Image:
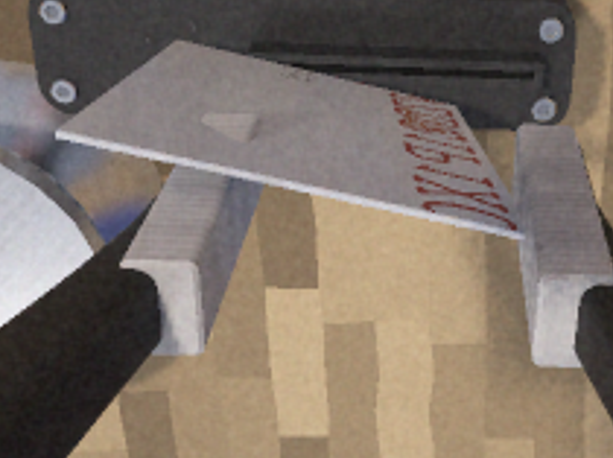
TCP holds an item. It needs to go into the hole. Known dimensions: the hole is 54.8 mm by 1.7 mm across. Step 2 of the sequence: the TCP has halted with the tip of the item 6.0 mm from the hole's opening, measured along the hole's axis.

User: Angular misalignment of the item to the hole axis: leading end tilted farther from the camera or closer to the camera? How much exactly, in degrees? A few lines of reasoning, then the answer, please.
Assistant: Leading end at (319, 75)
50 mm back along its center line: (312, 126)
If it were straight, that would be at (281, 188)
The difference has a component of 64.9 px closer to the camera
At about 6.18 px/mm, that's 64.9 / 6.18 = 10.5 mm
Its back end leans asin(10.5 / 50) = 12° that way, so its leading end points farther from the camera
Final answer: farther, 12°

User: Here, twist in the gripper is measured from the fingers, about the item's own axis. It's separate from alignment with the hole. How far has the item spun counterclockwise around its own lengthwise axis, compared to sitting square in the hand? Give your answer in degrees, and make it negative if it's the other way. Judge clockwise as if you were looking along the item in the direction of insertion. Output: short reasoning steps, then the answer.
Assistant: Across its leading end, its midline runs from (184, 43) to (447, 106)
Square in the fingers, that would run from (182, 72) to (452, 78)
So it's rolled about 12° clockwise
Final answer: -12

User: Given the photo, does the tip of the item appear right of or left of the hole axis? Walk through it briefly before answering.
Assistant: Leading end at (319, 75), hole at (395, 70)
Gap along the axis ≈ 6.0 mm
Pushed straight in, it lands at (322, 65)
Its miss has a component of 72.4 px left
Scale that way ≈ 5.11 px/mm
Offset = 72.4 / 5.11 = 14.2 mm
Final answer: left

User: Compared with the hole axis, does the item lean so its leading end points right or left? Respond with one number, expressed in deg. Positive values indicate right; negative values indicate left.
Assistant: -3

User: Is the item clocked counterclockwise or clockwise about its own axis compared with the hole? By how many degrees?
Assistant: clockwise, 13°

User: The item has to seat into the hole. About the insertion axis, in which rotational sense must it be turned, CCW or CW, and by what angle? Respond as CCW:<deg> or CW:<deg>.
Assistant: CCW:13

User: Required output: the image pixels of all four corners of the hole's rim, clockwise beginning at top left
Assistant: (259, 61), (531, 71), (530, 79), (259, 69)

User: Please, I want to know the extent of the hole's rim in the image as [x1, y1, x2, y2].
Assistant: [259, 61, 531, 79]

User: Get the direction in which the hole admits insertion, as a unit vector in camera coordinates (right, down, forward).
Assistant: [0.00, -0.45, 0.89]

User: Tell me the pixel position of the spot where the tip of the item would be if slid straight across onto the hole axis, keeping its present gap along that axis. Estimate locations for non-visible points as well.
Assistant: (393, 81)
